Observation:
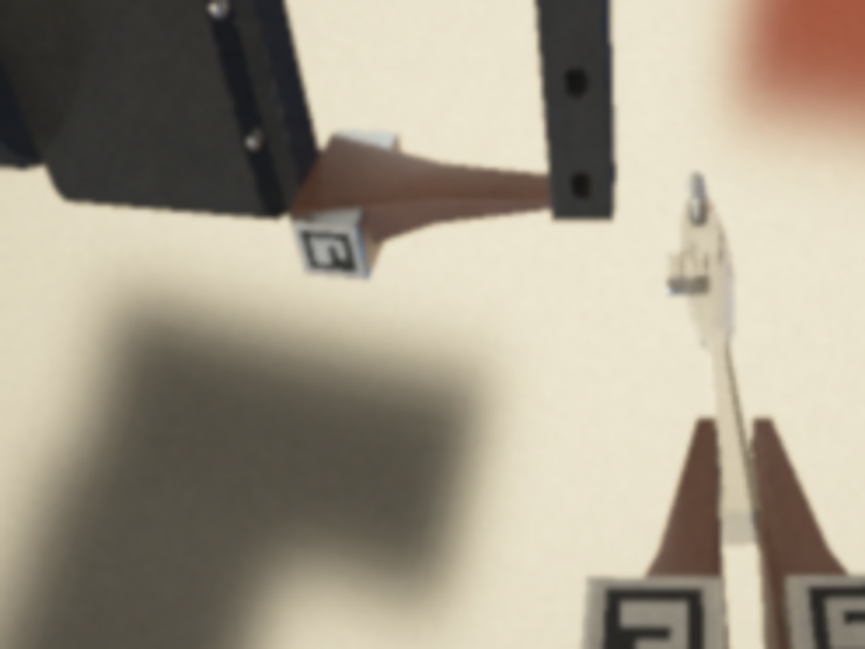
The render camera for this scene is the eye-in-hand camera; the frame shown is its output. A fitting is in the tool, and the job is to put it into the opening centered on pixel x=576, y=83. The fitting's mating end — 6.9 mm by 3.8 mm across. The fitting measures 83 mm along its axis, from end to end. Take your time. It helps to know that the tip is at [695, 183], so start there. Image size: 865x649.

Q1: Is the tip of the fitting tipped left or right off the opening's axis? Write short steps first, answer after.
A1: Tip at [695, 183]
50 mm back along its center line: [720, 368]
If it were straight, that would be at [699, 368]
The difference has a component of 20.8 px right
At about 5.72 px/mm, that's 20.8 / 5.72 = 3.6 mm
Its tail end leans asin(3.6 / 50) = 4° that way, so its tip points left
Answer: Left

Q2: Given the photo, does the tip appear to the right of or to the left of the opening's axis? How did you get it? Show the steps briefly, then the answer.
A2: Tip at [695, 183], opening at [576, 83]
Gap along the axis ≈ 1.0 mm
Pushed straight in, it lands at [695, 180]
Its miss has a component of 122.2 px right
Scale that way ≈ 4.97 px/mm
Offset = 122.2 / 4.97 = 24.6 mm
Answer: Right

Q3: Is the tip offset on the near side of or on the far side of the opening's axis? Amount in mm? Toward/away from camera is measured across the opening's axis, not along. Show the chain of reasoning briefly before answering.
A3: Tip at [695, 183], opening at [576, 83]
Gap along the axis ≈ 1.0 mm
Pushed straight in, it lands at [695, 180]
Its miss has a component of 92.4 px to the far side
Scale that way ≈ 3.94 px/mm
Offset = 92.4 / 3.94 = 23.5 mm
Answer: Far side, 23.5 mm
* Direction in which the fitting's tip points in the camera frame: [-0.06, -0.65, 0.76]
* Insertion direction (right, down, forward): [0.01, -0.65, 0.76]
